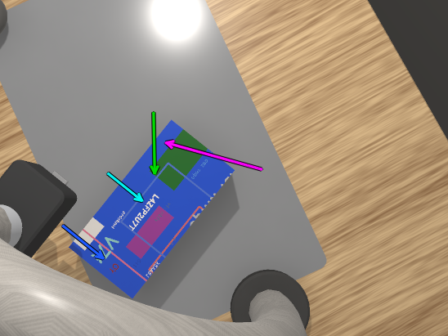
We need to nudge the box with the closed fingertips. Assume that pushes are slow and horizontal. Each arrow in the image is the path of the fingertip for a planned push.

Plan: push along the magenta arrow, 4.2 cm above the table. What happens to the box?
It slides, and turns counterclockwise by about 25° (seen from above).
